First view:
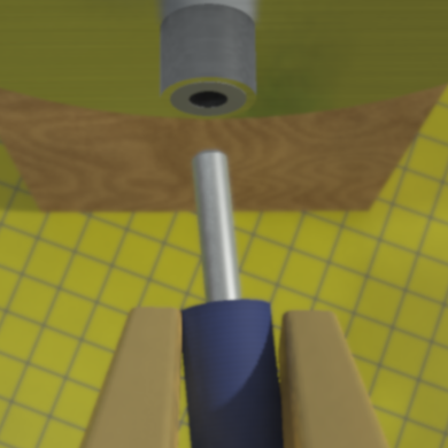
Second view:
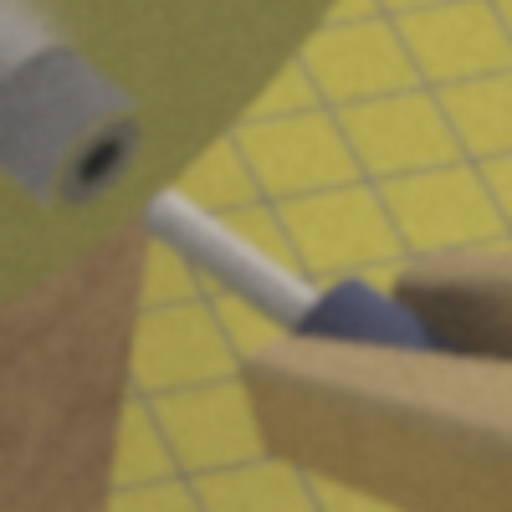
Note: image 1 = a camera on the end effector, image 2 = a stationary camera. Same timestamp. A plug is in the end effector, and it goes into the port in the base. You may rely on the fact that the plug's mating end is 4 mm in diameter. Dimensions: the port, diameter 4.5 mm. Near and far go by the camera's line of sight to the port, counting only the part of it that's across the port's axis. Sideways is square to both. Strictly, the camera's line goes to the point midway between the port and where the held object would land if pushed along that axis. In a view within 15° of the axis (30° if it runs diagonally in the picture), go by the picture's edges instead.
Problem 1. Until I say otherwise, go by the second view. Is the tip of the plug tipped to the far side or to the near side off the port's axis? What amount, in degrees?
3 degrees to the near side
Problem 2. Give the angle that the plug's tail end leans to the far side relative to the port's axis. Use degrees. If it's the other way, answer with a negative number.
3
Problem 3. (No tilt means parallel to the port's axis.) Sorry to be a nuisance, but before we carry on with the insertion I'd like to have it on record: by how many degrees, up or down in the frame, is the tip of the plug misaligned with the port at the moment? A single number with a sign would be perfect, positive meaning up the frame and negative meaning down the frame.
-4°
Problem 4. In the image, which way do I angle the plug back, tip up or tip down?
Tip up
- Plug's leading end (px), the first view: (208, 154)
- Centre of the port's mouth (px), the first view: (208, 99)
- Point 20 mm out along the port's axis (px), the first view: (209, 268)
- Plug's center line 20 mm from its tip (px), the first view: (226, 327)
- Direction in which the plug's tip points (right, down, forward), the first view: [-0.09, -0.98, 0.19]
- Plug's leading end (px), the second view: (155, 208)
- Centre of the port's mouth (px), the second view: (99, 161)
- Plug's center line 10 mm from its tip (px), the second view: (247, 275)
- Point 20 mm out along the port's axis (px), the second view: (269, 303)
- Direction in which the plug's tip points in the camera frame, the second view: [-0.64, -0.54, 0.55]
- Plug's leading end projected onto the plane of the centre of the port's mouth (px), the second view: (99, 161)
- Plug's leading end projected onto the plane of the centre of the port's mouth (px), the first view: (208, 99)
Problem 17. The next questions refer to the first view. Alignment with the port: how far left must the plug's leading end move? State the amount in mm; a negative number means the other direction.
0
